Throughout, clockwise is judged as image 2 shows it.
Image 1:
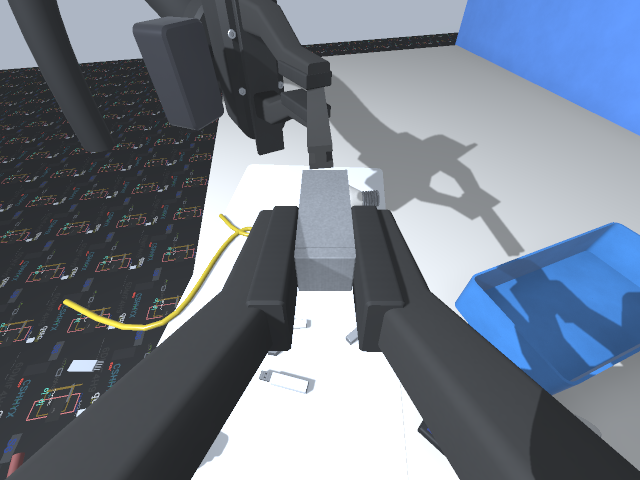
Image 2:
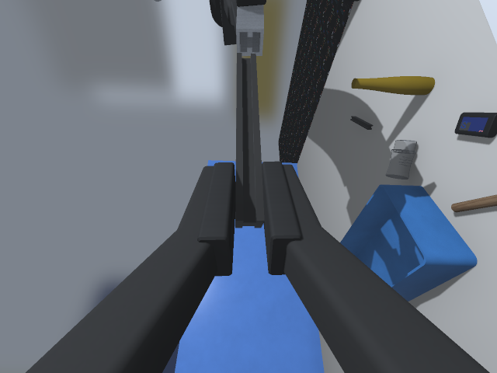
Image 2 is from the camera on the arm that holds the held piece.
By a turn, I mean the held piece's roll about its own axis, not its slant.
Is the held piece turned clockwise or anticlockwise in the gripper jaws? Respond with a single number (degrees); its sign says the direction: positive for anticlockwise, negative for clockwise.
-4
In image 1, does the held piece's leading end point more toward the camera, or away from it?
toward
